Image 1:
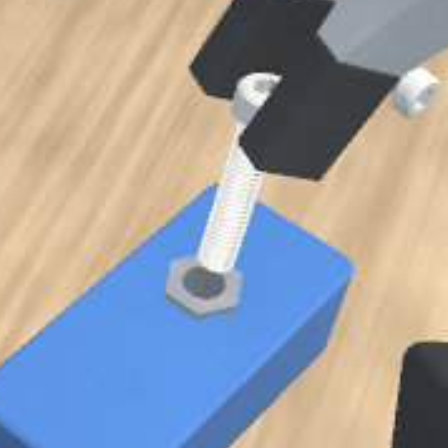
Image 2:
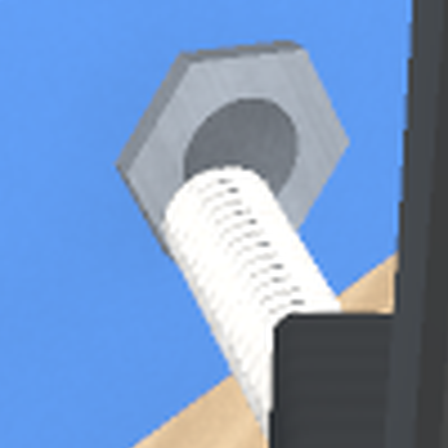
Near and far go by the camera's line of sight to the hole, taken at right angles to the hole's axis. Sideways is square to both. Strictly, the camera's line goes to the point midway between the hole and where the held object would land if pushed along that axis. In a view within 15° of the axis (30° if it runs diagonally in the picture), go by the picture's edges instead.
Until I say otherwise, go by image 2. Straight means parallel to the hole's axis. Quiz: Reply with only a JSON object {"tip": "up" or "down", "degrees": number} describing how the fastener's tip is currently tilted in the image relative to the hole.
{"tip": "up", "degrees": 11}

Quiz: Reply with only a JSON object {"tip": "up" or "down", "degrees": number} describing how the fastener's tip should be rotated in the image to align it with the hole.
{"tip": "down", "degrees": 11}

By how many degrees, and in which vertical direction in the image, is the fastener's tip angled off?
11° up

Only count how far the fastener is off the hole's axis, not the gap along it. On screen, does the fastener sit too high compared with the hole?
No

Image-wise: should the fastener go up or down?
Up
